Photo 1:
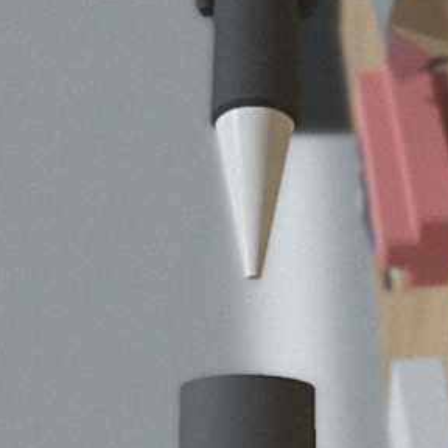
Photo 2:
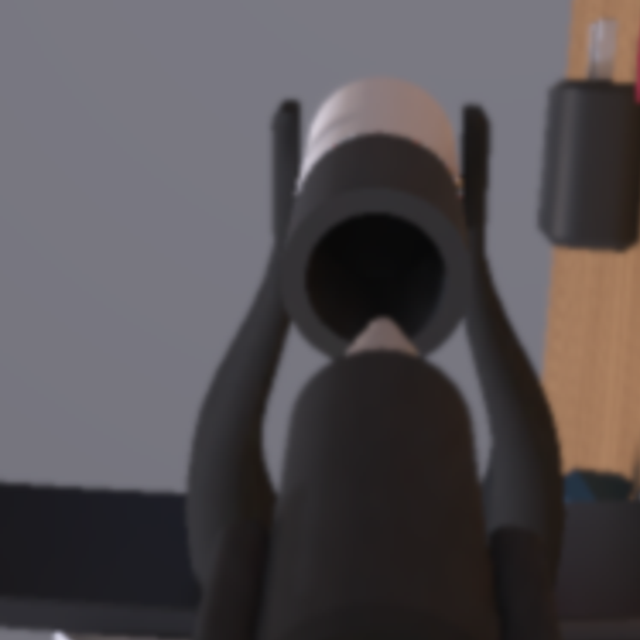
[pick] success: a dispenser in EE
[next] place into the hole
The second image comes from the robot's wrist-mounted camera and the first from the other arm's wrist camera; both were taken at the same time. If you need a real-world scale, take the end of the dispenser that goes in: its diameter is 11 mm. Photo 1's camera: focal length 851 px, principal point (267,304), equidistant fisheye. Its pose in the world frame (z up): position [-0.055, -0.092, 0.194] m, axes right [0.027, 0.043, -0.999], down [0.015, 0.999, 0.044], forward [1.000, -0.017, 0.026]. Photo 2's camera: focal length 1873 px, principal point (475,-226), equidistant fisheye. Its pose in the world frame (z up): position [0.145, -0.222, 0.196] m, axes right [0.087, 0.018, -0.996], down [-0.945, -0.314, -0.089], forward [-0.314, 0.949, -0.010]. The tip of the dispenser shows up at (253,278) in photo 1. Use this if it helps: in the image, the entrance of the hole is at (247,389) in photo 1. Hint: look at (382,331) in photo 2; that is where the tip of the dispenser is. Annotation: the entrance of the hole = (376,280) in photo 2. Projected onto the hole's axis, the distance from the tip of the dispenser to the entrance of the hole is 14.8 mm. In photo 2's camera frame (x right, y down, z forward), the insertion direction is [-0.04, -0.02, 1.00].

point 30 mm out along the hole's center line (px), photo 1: (248,173)
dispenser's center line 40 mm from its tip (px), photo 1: (255,28)
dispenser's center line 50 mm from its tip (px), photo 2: (378,600)
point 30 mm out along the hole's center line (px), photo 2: (371,394)
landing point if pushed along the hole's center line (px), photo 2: (384,280)
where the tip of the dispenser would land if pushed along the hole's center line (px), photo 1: (253,389)
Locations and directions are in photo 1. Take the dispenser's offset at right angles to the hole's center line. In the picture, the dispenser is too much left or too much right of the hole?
Too much right
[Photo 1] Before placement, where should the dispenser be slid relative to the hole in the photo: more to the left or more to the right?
It should be slid more to the left.
